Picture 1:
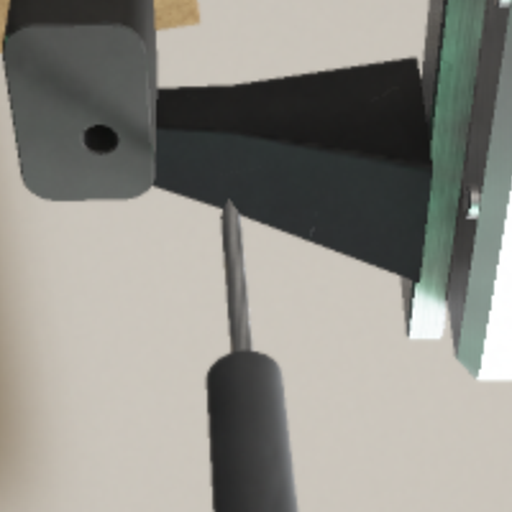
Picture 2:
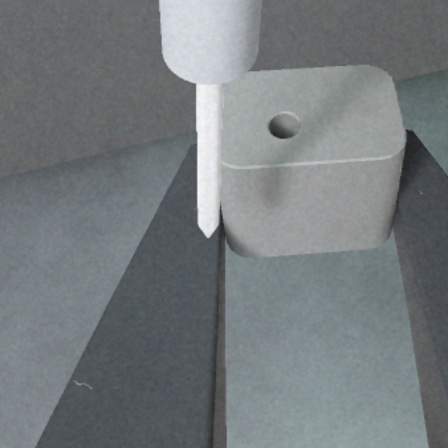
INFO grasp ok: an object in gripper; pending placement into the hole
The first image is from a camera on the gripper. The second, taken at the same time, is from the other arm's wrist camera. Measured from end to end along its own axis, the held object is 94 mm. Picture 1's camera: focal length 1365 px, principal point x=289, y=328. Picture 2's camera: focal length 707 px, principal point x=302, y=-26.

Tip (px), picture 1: x=229, y=200
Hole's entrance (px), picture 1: x=99, y=139
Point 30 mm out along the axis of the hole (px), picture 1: x=88, y=300
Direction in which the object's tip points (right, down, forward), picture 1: [-0.08, -0.64, 0.76]
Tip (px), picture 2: x=208, y=236
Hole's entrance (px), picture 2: x=284, y=124
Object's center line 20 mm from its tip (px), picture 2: x=209, y=147
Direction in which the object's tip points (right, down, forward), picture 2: [-0.10, 0.73, 0.68]
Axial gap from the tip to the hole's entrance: 0 mm
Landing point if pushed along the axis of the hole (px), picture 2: x=208, y=237
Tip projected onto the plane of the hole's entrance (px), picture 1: x=229, y=199

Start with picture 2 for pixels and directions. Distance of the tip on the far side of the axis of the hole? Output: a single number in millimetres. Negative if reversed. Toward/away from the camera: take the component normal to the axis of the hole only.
-16

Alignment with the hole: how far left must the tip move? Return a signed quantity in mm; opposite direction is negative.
-12

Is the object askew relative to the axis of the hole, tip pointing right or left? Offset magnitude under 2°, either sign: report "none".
Left

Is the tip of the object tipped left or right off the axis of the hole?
Left
